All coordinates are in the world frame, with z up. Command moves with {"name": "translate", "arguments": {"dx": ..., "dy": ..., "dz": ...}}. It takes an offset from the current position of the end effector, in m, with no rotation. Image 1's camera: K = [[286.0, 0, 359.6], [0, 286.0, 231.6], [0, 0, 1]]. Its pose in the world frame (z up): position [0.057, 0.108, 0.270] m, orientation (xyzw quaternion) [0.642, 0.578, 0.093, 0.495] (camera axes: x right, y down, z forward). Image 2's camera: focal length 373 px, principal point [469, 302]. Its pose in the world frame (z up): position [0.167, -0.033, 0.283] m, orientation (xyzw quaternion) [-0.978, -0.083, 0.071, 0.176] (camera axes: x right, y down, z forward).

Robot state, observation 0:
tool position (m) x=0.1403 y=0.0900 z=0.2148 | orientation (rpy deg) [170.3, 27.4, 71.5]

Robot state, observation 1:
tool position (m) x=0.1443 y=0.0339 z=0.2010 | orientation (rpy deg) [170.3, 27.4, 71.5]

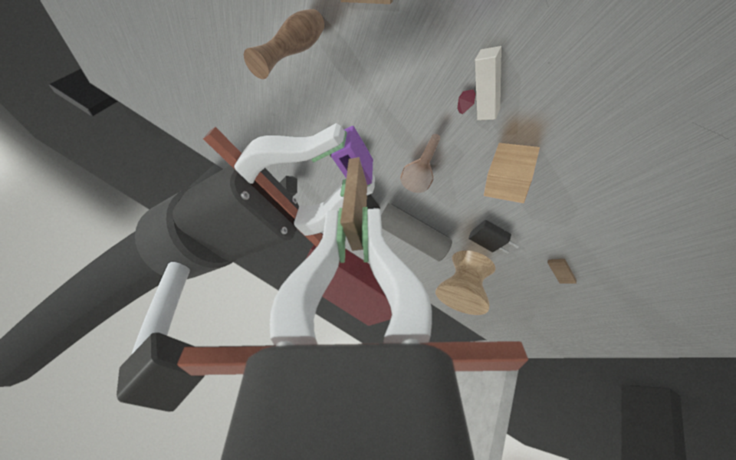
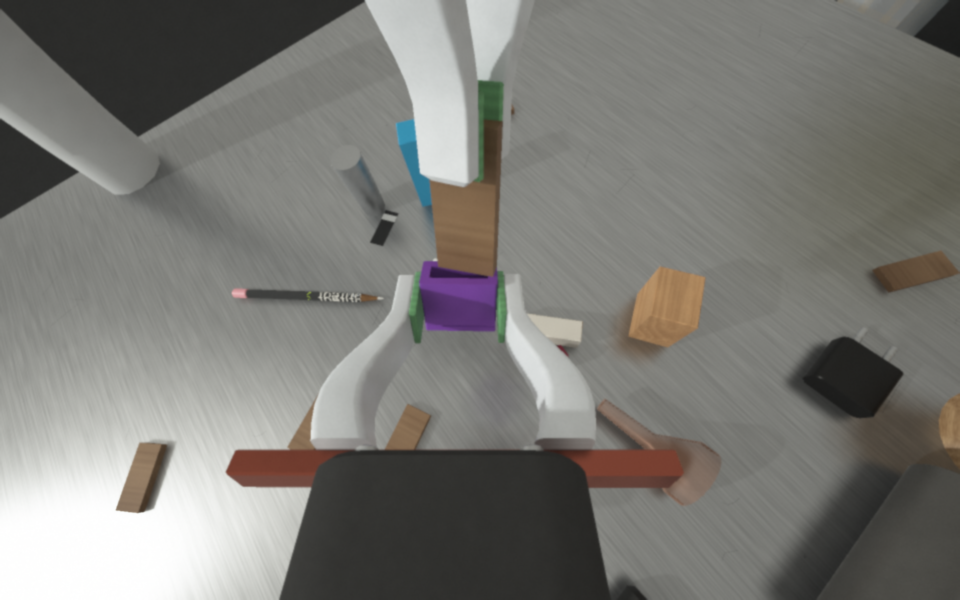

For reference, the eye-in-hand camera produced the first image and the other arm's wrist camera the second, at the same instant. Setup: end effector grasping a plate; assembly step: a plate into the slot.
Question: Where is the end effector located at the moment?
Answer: x=0.1443 y=0.0339 z=0.2010

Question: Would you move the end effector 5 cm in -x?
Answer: {"name": "translate", "arguments": {"dx": -0.0500, "dy": 0.0000, "dz": 0.0000}}
